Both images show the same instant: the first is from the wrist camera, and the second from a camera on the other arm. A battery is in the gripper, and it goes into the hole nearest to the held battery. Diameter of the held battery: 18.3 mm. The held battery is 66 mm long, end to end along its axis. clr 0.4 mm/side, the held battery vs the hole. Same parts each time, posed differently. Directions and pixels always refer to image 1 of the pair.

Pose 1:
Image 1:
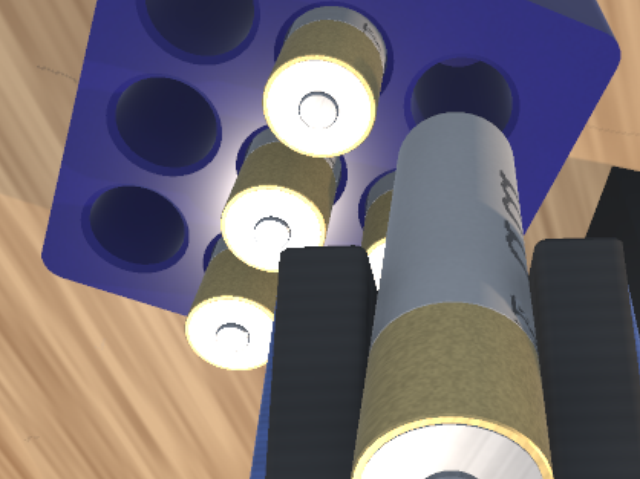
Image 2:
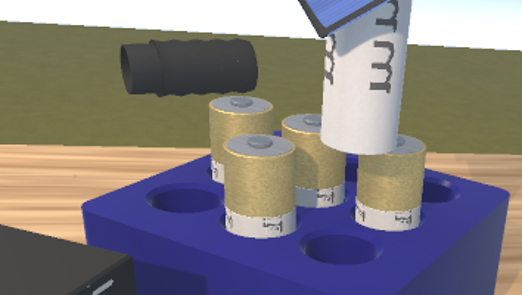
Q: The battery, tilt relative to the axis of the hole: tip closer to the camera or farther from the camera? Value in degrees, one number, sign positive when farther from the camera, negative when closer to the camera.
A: 2
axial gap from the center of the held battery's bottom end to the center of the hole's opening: 27.2 mm

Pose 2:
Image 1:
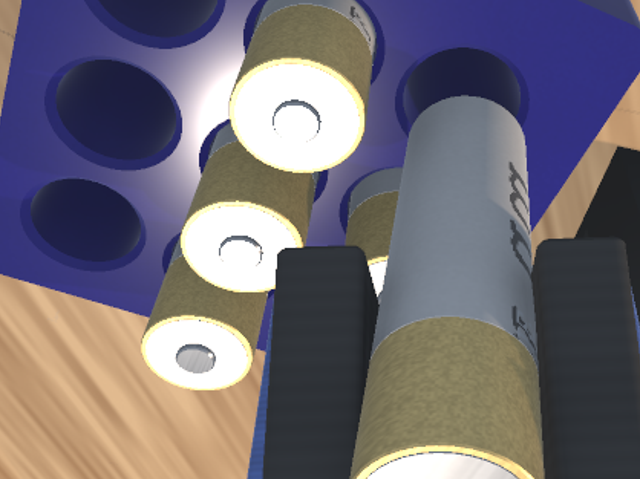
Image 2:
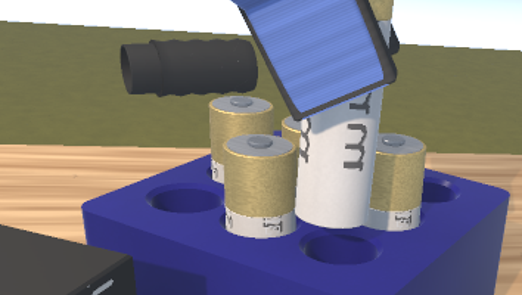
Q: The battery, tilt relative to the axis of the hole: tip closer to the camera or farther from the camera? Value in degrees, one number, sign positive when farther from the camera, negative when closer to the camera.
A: 3
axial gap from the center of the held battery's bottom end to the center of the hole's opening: 8.2 mm

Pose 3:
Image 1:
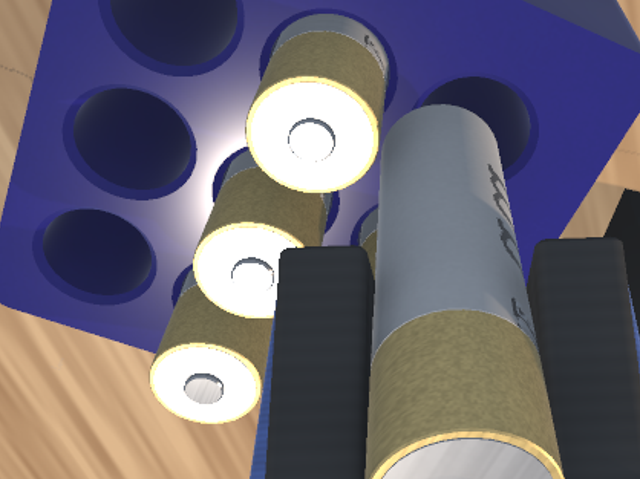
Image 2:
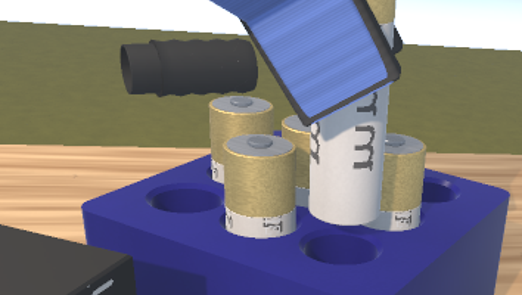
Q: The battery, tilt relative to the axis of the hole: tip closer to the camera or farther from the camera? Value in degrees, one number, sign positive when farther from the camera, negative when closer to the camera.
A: 0
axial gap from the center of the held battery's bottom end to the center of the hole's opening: 7.4 mm

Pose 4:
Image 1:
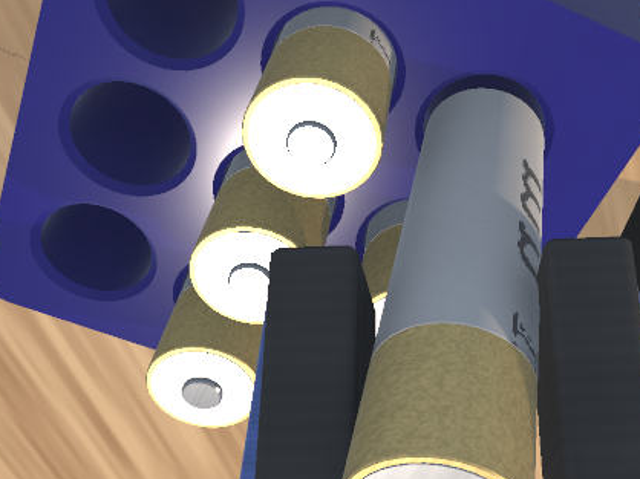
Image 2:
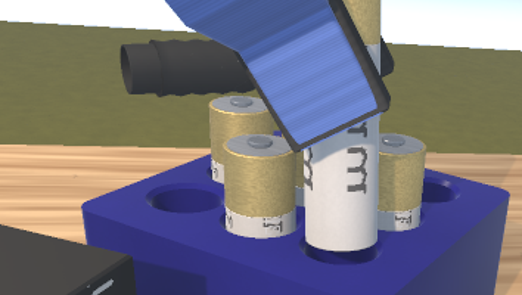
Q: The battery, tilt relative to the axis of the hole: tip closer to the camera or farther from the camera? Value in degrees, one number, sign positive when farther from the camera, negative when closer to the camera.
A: -3
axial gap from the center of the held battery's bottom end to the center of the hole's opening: 1.7 mm
